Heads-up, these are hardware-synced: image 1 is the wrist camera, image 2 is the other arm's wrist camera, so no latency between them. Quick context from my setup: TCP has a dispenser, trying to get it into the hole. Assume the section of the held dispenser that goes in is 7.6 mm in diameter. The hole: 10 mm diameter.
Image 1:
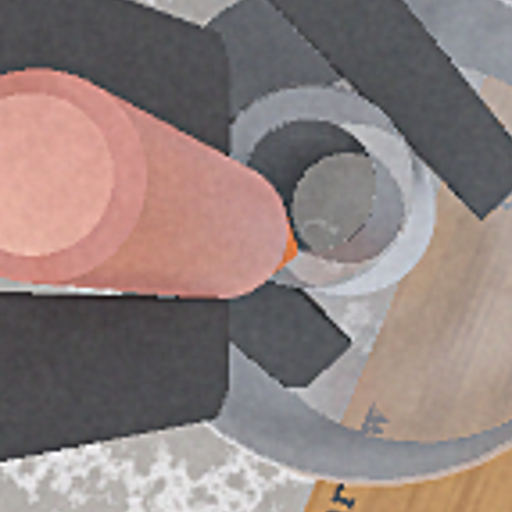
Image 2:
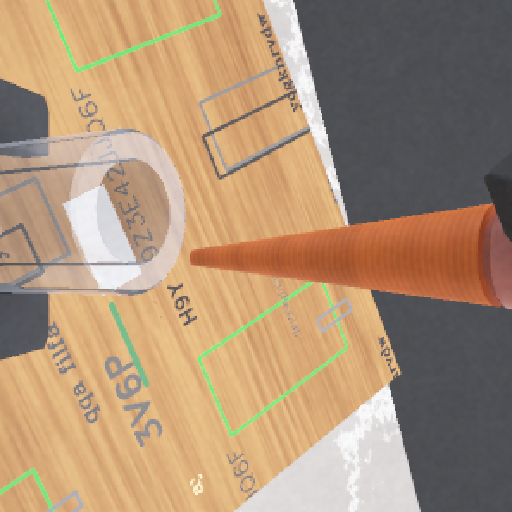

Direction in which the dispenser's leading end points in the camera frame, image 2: [-0.78, 0.00, 0.62]
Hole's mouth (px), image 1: [309, 185]
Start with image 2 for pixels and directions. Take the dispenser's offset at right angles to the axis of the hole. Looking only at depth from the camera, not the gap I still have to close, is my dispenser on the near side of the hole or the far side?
It's on the far side.
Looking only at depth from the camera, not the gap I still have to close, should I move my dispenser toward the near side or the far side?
Toward the near side.
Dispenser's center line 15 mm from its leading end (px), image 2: [335, 256]
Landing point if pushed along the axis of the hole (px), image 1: [295, 252]
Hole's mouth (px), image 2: [134, 211]
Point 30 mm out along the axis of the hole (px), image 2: [434, 196]
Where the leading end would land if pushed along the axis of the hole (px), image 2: [155, 258]
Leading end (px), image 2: [194, 257]
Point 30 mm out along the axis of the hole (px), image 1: [248, 148]
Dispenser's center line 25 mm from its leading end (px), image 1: [232, 234]
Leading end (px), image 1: [287, 250]
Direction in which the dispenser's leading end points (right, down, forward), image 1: [-0.03, -0.01, 1.00]
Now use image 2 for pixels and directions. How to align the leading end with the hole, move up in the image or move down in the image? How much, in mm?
4.4 mm up
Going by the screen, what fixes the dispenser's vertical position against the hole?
Bring it higher
